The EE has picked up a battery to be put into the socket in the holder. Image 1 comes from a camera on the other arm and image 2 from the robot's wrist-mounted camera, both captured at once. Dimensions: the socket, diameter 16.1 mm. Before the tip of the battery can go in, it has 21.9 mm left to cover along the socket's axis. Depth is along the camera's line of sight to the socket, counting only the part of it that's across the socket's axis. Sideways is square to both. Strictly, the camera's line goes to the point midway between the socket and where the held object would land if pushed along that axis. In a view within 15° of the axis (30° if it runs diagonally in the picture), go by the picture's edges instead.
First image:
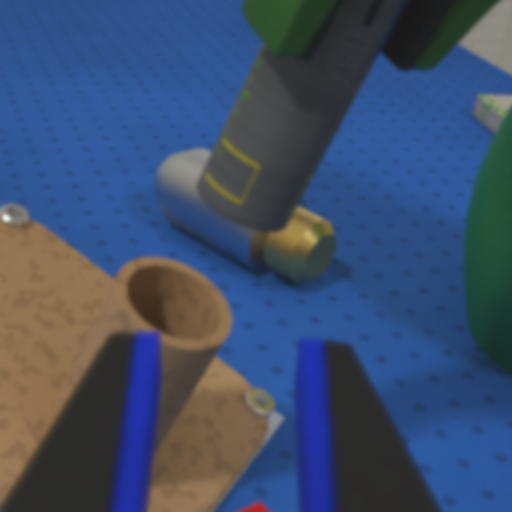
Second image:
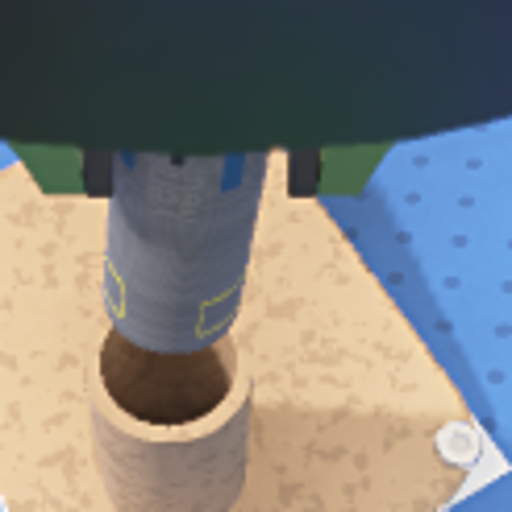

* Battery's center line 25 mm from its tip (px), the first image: [319, 48]
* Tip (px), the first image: [241, 205]
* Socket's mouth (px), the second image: [168, 361]
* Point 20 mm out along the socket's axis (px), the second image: [164, 288]
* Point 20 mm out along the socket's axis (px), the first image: [225, 207]
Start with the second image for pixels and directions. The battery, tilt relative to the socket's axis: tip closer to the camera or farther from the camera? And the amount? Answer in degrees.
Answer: Closer, 8°
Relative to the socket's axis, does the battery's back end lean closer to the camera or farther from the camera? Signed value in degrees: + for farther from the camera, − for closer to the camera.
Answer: 8
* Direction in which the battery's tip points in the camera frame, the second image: [-0.08, 0.58, 0.81]
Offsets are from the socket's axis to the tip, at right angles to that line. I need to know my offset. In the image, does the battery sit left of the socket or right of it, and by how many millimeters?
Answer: Right of it, 0.7 mm
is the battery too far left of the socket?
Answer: no
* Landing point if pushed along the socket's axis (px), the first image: [182, 309]
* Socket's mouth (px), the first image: [174, 301]
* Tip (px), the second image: [171, 296]
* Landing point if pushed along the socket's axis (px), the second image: [174, 375]
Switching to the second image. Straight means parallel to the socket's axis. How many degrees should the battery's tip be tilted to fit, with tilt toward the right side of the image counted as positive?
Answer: 5°
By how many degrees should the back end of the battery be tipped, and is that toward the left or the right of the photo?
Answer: 5°, toward the left.
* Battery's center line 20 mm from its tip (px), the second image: [186, 180]
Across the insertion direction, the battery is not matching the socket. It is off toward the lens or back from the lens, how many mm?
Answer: Toward the lens, 1.8 mm.
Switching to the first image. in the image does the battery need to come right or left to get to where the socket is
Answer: left
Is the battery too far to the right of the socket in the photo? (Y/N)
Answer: Y
